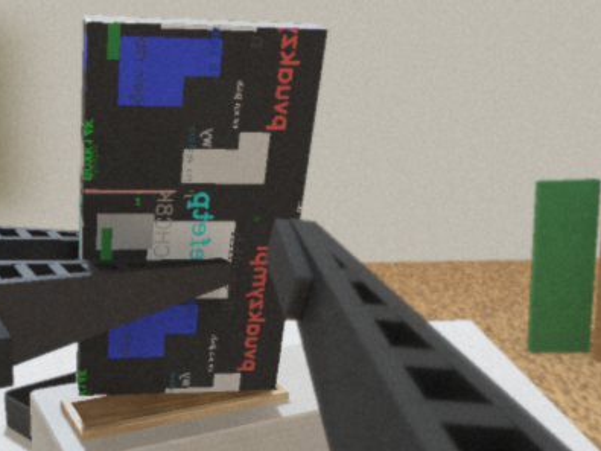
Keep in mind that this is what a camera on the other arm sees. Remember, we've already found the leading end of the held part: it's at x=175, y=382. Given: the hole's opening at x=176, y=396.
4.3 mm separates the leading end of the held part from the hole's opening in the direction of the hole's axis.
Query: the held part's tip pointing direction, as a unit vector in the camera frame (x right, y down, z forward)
[-0.05, 0.91, 0.41]
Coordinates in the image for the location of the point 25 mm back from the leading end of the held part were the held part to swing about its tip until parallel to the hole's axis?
x=178, y=312
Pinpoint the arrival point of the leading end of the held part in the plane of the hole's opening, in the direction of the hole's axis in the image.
x=174, y=393
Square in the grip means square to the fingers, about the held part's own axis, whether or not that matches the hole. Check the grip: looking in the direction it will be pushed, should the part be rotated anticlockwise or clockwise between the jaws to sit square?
It should be rotated anticlockwise between the jaws.
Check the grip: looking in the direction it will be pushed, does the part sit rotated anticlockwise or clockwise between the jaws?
It sits rotated clockwise between the jaws.
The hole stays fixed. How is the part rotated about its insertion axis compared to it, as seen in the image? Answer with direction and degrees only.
clockwise 14 degrees
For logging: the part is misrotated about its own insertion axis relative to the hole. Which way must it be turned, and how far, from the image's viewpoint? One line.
counterclockwise 14 degrees
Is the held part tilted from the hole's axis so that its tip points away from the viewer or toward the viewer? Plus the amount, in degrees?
Away, 3 degrees
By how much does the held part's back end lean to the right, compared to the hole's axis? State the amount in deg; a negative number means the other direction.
2
